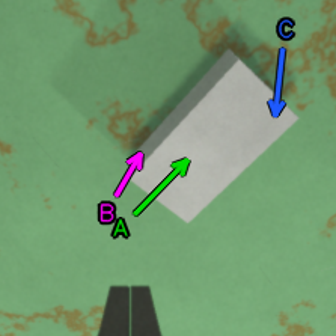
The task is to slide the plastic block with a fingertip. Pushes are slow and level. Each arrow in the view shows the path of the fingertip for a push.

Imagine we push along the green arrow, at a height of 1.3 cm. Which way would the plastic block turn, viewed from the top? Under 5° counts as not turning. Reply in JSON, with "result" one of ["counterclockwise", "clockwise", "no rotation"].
{"result": "no rotation"}
